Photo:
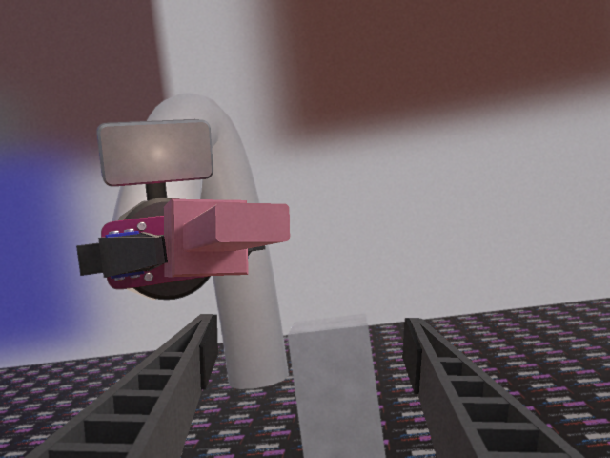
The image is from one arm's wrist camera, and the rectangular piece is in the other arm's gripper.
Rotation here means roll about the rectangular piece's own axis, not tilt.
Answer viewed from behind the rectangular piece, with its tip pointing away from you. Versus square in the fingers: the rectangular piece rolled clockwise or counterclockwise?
counterclockwise
